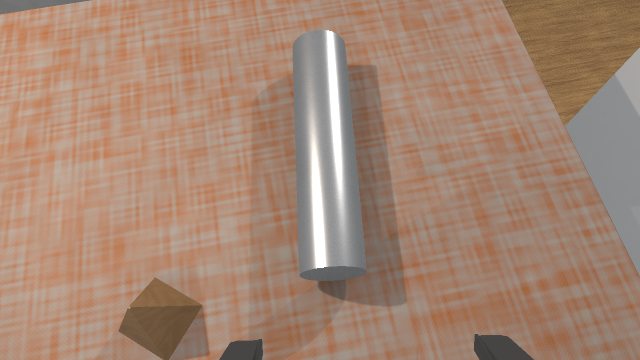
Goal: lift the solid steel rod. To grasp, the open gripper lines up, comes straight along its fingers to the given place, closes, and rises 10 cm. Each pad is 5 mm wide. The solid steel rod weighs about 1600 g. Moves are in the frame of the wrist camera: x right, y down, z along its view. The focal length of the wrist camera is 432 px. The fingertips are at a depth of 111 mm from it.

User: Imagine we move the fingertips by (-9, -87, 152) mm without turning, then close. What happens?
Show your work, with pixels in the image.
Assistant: Open fingertips: (281, 106) and (370, 104)
Their height above the table: 54 mm
Way in: clear.
Between the pads: nothing. They close 17 mm short of it.
Answer: The fingers miss it, and close on air.
